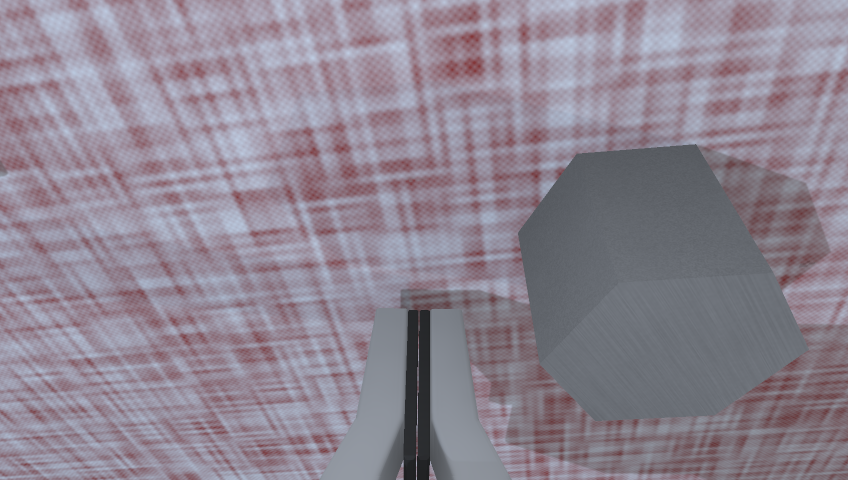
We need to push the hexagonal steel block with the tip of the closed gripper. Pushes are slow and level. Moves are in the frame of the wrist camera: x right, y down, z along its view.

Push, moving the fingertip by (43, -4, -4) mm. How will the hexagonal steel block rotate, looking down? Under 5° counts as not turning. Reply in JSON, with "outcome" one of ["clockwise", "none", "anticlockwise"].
{"outcome": "anticlockwise"}

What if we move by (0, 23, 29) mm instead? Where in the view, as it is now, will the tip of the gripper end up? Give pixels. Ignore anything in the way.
(419, 399)

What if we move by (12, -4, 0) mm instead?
(474, 312)

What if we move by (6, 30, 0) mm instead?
(445, 470)
